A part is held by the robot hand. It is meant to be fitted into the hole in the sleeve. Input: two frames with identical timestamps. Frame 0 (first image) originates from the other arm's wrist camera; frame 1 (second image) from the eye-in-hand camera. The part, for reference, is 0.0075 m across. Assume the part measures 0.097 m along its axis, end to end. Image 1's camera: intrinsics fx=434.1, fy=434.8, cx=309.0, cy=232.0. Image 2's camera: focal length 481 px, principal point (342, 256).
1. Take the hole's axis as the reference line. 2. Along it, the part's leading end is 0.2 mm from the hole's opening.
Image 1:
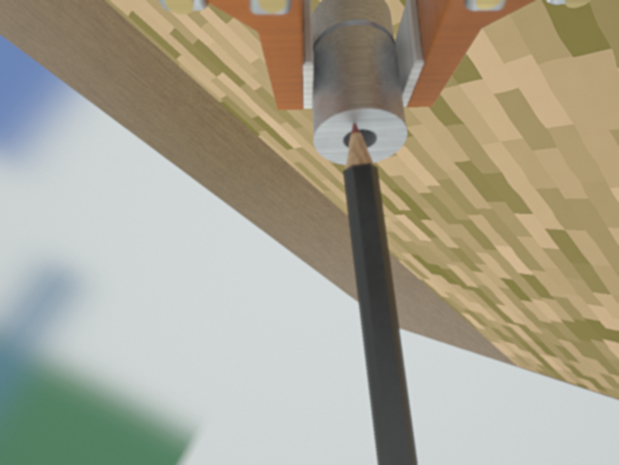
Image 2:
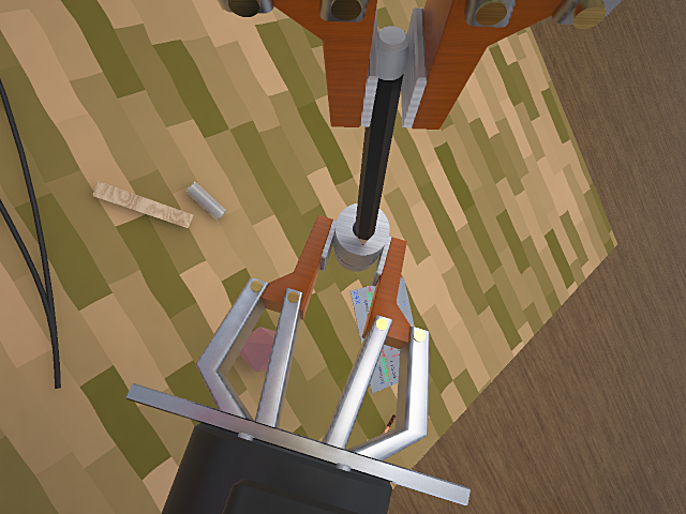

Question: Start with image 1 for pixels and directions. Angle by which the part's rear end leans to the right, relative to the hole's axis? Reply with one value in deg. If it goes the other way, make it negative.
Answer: 3
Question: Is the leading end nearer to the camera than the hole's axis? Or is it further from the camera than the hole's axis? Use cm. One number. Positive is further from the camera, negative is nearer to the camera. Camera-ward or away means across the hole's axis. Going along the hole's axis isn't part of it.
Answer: -0.63
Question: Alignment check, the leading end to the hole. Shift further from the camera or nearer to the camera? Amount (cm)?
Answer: 0.63 cm further
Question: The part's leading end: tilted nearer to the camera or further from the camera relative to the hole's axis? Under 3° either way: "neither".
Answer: Nearer
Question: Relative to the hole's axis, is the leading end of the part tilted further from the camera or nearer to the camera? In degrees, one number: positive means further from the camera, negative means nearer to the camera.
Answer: -13
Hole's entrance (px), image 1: (359, 139)
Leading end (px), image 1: (354, 123)
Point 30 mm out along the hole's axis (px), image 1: (370, 262)
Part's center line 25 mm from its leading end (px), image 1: (368, 236)
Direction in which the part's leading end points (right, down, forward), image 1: [-0.10, -0.98, 0.20]
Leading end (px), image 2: (362, 244)
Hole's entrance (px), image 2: (362, 228)
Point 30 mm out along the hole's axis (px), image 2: (369, 205)
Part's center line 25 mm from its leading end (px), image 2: (367, 211)
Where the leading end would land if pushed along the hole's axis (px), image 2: (362, 244)
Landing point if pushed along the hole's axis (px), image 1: (354, 122)
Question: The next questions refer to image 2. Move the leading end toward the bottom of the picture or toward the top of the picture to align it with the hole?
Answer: Up
